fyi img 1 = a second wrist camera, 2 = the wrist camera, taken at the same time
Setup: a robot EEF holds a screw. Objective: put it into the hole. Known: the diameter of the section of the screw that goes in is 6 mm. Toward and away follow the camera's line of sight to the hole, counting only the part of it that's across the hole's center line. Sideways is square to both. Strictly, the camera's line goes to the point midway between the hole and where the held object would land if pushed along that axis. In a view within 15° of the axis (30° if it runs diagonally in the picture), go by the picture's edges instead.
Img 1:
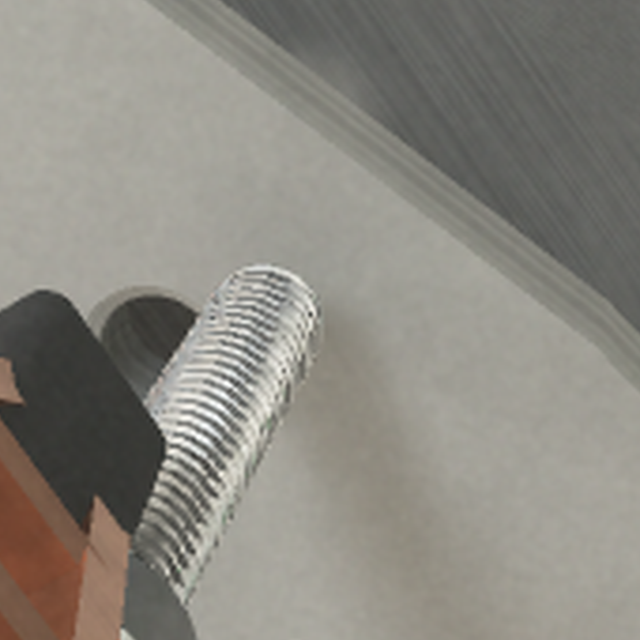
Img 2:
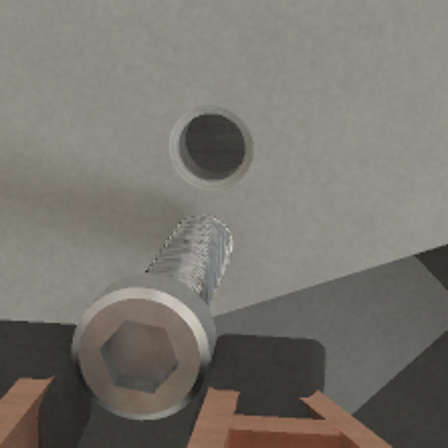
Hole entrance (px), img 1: (154, 358)
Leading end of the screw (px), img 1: (269, 316)
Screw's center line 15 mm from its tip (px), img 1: (200, 437)
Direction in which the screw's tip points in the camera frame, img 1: [0.10, -0.46, 0.88]
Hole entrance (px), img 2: (210, 148)
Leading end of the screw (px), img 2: (202, 244)
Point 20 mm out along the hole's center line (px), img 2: (186, 178)
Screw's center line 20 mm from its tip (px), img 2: (176, 290)
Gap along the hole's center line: 4 mm
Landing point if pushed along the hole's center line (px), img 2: (207, 235)
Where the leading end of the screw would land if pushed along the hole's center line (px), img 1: (286, 286)
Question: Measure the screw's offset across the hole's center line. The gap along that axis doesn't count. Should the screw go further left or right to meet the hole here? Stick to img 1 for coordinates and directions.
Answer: left
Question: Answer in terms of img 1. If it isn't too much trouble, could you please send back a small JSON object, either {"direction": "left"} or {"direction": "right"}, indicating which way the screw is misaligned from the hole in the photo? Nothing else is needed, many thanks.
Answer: {"direction": "right"}
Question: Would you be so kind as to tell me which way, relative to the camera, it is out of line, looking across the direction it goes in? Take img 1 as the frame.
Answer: Toward the camera
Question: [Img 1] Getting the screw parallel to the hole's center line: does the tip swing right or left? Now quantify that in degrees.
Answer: 0°
